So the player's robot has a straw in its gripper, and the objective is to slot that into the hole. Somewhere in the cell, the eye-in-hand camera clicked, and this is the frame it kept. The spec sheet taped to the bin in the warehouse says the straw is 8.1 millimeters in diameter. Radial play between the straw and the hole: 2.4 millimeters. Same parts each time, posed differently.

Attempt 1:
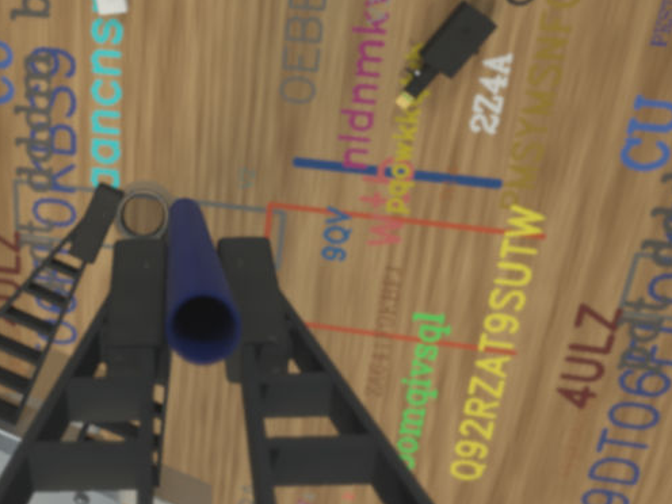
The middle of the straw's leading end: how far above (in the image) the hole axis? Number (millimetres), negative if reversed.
0.9
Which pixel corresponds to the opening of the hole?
[142, 215]
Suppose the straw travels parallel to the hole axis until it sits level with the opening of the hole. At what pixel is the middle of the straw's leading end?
[178, 212]
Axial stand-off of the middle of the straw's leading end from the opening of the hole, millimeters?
Hard to tell when looking along the axis: about 25 to 48 mm. A side view would settle it.

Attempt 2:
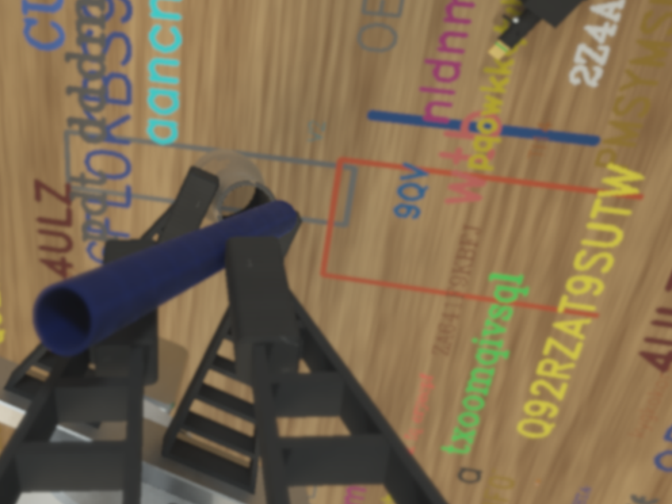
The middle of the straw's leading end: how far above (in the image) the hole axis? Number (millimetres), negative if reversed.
0.1
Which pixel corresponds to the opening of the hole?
[247, 211]
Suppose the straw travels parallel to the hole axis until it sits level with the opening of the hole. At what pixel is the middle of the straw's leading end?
[272, 211]
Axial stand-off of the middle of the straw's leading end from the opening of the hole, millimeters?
Hard to tell when looking along the axis: about 1 to 21 mm. A side view would settle it.
